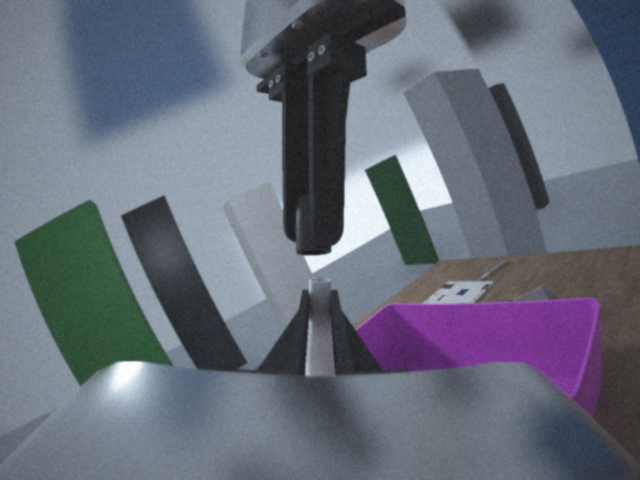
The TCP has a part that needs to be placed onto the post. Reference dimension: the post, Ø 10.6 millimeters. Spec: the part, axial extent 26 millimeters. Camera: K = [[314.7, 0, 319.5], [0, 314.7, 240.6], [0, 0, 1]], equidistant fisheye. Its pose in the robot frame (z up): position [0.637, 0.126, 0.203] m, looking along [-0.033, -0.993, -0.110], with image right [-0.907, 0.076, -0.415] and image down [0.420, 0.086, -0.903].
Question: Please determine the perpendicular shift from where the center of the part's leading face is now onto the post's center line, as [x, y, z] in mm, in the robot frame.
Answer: [-2.7, -1.8, -1.2]
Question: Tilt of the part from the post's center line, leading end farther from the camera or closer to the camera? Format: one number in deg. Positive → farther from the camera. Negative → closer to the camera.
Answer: -19
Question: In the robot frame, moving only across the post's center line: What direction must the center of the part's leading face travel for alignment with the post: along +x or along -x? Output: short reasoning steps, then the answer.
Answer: Move right ≈ 2.9 mm, along [-0.91, 0.07, -0.41]
Move farther from the camera ≈ 2.0 mm, along [-0.06, -1.00, -0.03]
x: 2.9 × -0.91 + 2.0 × -0.06 = -2.8 mm
So: -x
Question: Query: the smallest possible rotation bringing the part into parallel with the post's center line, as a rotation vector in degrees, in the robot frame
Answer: [-17, 0, -8]
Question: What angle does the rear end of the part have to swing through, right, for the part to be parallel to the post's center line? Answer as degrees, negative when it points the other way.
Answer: 2
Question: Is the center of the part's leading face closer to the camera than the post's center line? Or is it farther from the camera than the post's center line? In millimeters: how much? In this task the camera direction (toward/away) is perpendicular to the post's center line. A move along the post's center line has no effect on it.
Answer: Unclear from this view: somewhere between 6.0 mm closer and 5.0 mm farther. I'd look again from closer, or from another side.
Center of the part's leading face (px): (314, 252)
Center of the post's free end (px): (320, 279)
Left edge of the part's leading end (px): (296, 253)
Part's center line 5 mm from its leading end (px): (313, 242)
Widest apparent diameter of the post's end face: 22 px
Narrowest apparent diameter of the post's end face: 5 px
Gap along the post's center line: 13.6 mm
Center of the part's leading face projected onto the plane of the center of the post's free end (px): (314, 280)
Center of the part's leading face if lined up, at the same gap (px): (320, 252)
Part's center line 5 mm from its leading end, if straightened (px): (314, 242)
